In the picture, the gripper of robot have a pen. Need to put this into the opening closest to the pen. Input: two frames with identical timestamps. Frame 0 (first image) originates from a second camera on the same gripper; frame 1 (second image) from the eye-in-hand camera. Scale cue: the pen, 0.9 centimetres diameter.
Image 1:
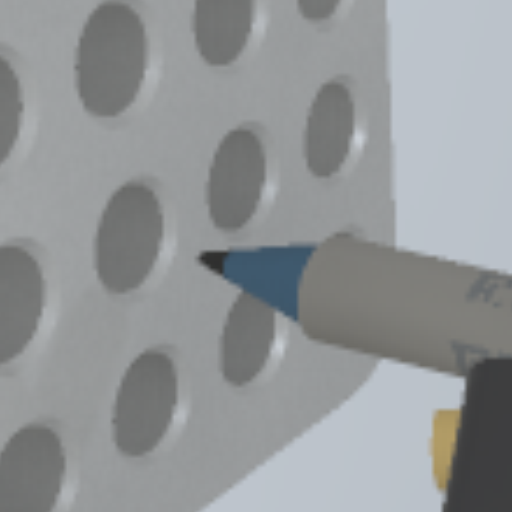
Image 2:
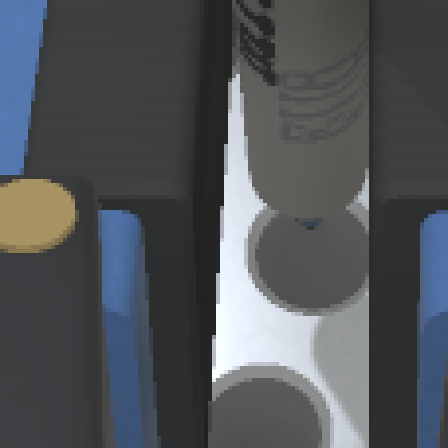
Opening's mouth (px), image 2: (314, 250)
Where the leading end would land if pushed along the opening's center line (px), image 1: (132, 243)
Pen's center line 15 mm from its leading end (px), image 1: (356, 294)
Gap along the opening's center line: 7 mm
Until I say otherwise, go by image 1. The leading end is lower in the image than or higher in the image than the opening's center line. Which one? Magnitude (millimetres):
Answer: 0 mm
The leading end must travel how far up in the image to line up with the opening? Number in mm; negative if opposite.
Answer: 0
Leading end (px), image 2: (310, 225)
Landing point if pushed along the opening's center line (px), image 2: (313, 258)
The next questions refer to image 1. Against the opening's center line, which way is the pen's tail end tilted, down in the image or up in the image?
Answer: Down
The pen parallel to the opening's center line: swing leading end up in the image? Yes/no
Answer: No
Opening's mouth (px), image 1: (137, 239)
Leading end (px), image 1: (201, 257)
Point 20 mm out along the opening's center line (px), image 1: (342, 281)
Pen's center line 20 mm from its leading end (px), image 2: (306, 122)
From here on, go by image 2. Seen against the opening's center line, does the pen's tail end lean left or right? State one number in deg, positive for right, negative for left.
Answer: 1
